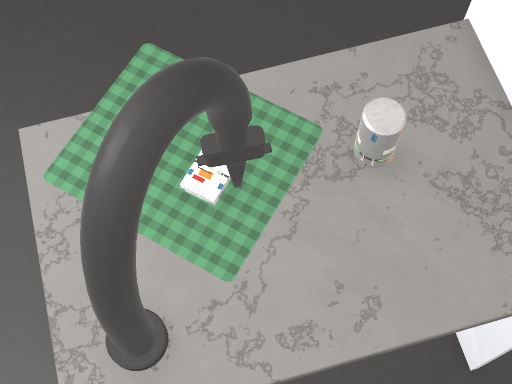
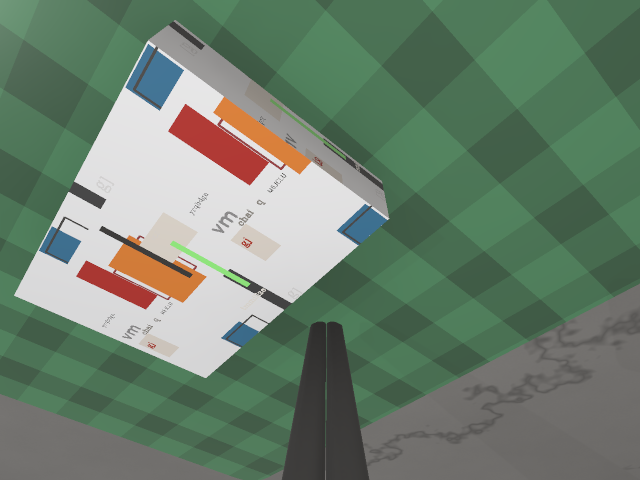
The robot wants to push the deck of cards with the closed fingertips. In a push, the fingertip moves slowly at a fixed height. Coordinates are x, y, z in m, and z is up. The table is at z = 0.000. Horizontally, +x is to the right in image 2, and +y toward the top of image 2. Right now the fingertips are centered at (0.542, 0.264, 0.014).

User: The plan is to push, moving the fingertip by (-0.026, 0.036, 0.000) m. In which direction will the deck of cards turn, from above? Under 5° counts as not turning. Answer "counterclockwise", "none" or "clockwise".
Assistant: counterclockwise
